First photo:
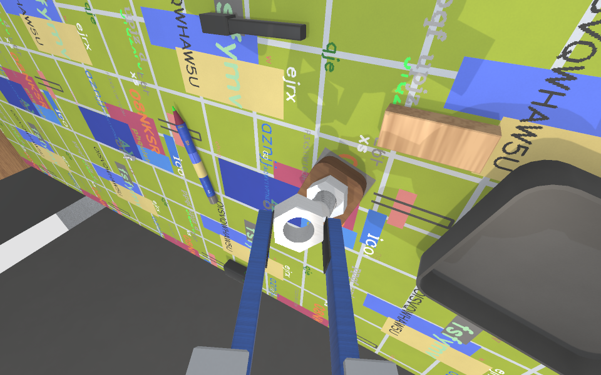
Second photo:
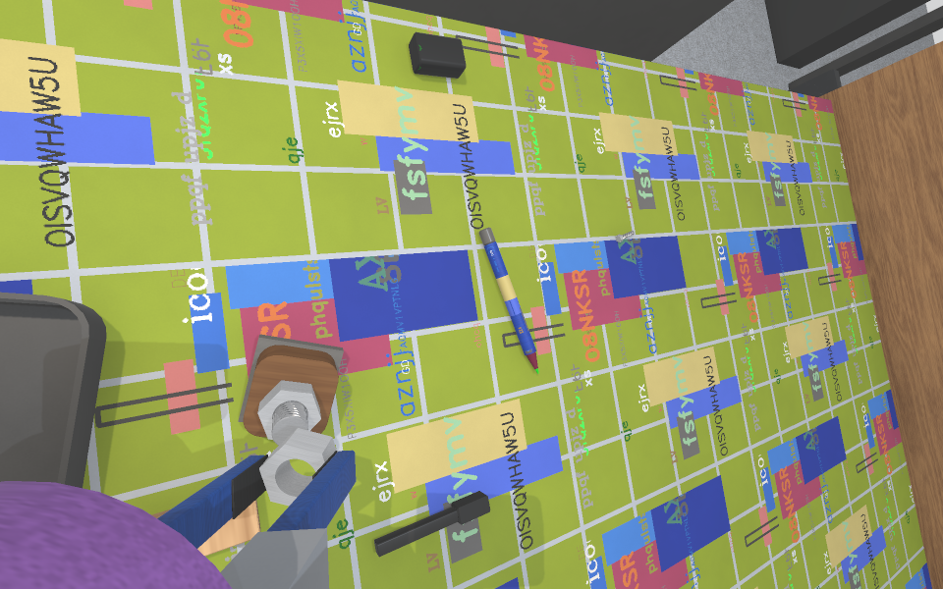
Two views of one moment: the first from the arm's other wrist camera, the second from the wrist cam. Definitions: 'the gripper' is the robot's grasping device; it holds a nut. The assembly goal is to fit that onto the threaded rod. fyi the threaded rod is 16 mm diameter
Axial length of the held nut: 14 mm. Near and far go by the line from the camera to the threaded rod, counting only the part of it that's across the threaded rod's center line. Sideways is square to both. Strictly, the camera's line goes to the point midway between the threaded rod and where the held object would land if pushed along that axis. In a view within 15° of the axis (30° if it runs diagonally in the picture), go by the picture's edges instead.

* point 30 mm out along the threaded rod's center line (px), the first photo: (301, 236)
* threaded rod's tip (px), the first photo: (317, 212)
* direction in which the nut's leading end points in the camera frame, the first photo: [-0.01, -0.46, 0.89]
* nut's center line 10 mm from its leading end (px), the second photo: (299, 472)
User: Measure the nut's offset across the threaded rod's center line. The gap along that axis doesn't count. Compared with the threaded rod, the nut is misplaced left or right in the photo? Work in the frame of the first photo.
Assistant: Left
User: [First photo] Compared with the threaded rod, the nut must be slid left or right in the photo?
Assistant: Right
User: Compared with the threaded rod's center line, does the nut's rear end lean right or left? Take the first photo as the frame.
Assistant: right
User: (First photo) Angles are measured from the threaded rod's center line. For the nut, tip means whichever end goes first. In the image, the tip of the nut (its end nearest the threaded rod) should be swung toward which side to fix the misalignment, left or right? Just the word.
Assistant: right
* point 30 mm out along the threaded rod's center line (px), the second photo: (289, 468)
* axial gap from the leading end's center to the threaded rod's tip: 18 mm
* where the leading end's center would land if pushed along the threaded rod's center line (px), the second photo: (307, 437)
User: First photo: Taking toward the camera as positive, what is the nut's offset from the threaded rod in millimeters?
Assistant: 2 mm
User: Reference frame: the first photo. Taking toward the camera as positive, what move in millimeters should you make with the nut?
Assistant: -2 mm
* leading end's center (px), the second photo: (308, 458)
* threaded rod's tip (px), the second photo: (290, 432)
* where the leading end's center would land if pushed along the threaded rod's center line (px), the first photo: (308, 202)
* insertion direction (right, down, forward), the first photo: [0.34, -0.35, 0.87]
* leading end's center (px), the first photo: (298, 216)
